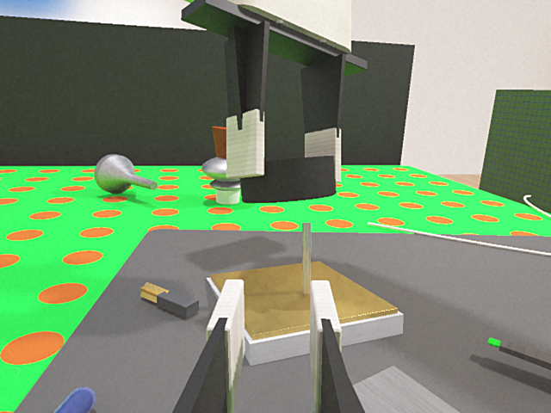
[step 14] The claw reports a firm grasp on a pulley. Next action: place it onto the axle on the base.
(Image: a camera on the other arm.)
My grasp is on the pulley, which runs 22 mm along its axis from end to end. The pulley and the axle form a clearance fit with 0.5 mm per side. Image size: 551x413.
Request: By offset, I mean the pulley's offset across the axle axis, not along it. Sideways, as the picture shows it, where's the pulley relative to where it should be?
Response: Too far left
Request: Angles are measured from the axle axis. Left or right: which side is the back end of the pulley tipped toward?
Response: Left
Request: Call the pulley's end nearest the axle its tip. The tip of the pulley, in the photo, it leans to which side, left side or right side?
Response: right
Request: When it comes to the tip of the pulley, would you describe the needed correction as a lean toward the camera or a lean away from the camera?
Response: Away
